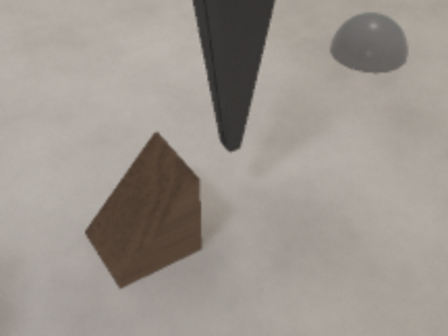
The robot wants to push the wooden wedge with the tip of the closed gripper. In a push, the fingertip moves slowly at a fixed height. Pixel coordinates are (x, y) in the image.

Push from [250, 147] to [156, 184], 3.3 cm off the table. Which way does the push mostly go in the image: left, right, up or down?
left

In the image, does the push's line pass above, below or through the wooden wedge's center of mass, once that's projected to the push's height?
Through it

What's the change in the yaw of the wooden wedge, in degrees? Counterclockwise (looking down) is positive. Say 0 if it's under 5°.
0
